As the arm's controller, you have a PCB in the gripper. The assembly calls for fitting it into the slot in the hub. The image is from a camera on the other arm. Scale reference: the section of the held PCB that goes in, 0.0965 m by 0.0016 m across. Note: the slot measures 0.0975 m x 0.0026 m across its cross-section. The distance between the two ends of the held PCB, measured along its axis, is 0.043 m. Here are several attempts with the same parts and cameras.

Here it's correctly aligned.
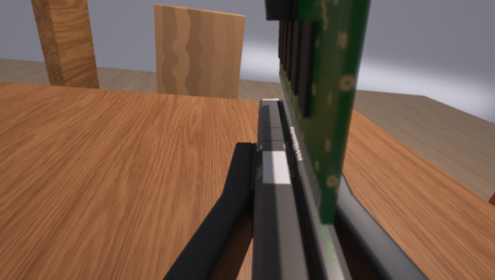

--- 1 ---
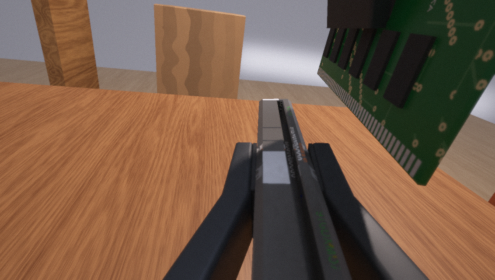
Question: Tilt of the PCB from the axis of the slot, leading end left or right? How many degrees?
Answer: 11° left
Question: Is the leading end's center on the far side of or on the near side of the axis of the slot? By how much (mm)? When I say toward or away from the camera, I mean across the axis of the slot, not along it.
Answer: 18 mm to the far side

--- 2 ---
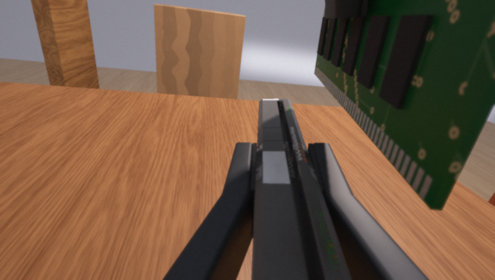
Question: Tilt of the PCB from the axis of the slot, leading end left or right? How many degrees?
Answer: 4° left
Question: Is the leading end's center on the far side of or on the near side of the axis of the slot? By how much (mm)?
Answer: 6 mm to the far side

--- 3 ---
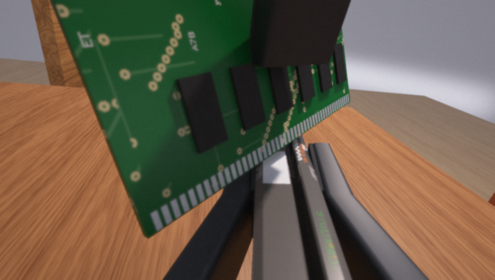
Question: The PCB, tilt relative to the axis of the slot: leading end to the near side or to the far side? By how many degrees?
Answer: 7° to the near side
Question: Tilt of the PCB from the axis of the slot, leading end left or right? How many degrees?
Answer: 13° right
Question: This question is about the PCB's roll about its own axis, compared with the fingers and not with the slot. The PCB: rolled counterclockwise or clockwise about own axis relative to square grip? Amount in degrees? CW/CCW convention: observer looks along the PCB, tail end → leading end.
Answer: 21° counterclockwise
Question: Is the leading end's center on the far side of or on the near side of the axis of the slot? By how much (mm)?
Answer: 4 mm to the near side

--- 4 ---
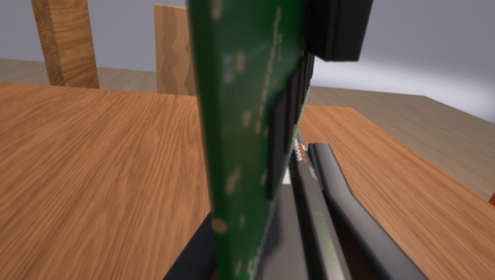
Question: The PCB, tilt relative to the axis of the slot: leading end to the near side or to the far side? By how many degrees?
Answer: 3° to the far side
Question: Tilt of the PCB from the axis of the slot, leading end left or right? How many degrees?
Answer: 1° left
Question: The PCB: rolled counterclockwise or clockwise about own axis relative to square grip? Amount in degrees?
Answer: 14° clockwise
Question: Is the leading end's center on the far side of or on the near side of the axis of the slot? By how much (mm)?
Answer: 10 mm to the near side

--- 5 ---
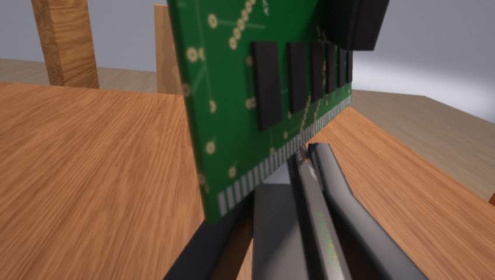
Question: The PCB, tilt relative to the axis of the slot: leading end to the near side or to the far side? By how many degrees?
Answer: 7° to the near side
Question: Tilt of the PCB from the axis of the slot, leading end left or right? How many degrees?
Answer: 7° right
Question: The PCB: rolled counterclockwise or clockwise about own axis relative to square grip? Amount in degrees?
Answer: 29° clockwise
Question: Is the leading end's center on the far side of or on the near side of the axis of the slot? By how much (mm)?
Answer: 4 mm to the near side

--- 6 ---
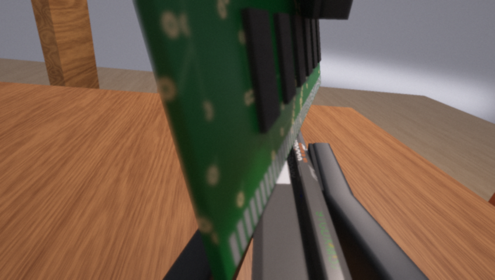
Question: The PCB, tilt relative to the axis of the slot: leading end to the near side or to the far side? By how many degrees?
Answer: 3° to the near side
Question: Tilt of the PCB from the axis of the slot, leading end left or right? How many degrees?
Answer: 9° right
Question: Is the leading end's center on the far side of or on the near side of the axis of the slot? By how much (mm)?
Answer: 12 mm to the near side

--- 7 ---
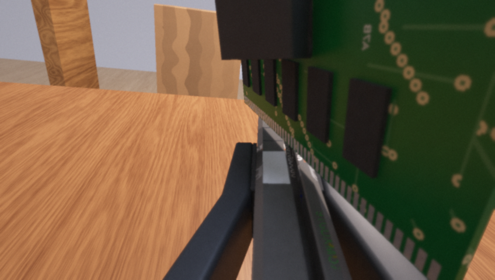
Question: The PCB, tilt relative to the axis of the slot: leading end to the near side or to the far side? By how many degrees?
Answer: 1° to the far side
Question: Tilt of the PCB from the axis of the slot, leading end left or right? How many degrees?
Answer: 3° right
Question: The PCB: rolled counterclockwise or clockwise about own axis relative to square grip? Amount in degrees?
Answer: 26° clockwise
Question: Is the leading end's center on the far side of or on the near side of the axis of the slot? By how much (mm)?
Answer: 6 mm to the near side
